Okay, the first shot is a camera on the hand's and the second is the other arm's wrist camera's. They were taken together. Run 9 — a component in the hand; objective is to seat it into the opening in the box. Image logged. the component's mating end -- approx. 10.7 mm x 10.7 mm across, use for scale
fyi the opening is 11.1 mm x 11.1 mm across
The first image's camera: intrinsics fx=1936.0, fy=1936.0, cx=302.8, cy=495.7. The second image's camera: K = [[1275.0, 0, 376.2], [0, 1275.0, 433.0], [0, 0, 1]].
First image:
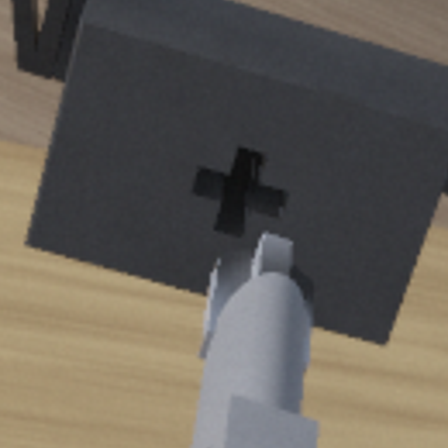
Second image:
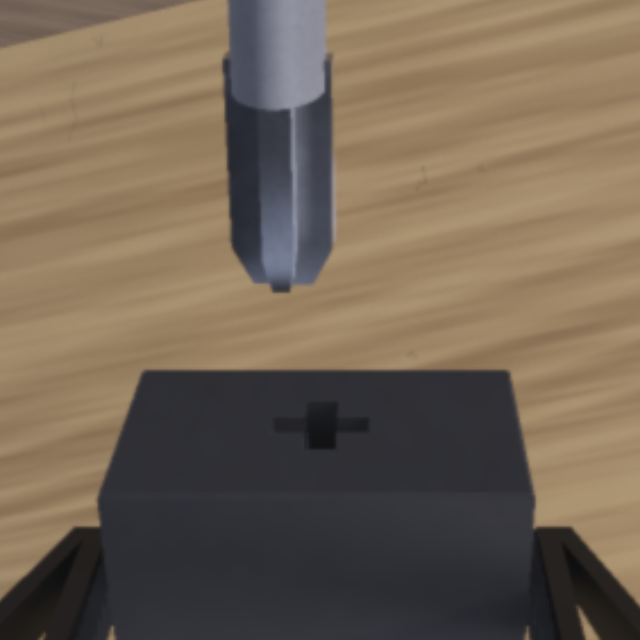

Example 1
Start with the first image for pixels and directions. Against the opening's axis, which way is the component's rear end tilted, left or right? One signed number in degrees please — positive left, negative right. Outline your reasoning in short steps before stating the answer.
Tip at (264, 263)
30 mm back along its center line: (250, 388)
If it were straight, that would be at (254, 389)
The difference has a component of 3.6 px left
At about 10.31 px/mm, that's 3.6 / 10.31 = 0.3 mm
Its rear end leans asin(0.3 / 30) = 1° that way, so its tip points right
So: 1
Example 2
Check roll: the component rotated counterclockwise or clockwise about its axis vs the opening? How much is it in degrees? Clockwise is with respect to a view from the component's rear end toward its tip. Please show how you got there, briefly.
Across its tip, its midline runs from (236, 254) to (291, 272)
Matched to the opening, that would run from (236, 255) to (291, 271)
So it's rolled about 2° clockwise
So: Clockwise, 2 degrees
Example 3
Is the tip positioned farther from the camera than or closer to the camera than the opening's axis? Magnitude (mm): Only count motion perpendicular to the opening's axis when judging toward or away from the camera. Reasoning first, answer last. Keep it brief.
The first image: tip at (264, 263), opening at (240, 193)
The second image: tip at (284, 281), opening at (320, 424)
Let g be the gap along the axis, d the offset away from the first image's camera, and s the offset to the right in the first image
s ≈ 3.5 mm
In the first image it looks 7.3 mm out along the axis: 0.38 g + 0.93 d - 0.02 s = 7.3
In the second image it looks 15.6 mm out along the axis: 0.87 g + 0.48 d - 0.07 s = 15.6
Solving: g = 17.9 mm, d = 0.6 mm
So: Farther, 0.6 mm
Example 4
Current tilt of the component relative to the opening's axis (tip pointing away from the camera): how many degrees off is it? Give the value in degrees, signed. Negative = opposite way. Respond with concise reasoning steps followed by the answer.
Tip at (264, 263)
30 mm back along its center line: (250, 388)
If it were straight, that would be at (254, 389)
The difference has a component of 0.7 px closer to the camera
At about 9.13 px/mm, that's 0.7 / 9.13 = 0.1 mm
Its rear end leans asin(0.1 / 30) = 0° that way
So: 0
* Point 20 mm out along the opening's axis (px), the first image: (232, 262)
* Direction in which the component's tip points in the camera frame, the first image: [0.03, -0.51, 0.86]
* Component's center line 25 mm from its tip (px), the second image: (278, 43)
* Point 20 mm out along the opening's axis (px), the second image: (316, 260)
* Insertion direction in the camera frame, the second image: [0.00, 0.87, 0.49]
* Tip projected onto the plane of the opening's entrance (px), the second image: (289, 424)
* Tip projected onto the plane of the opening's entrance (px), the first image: (268, 202)
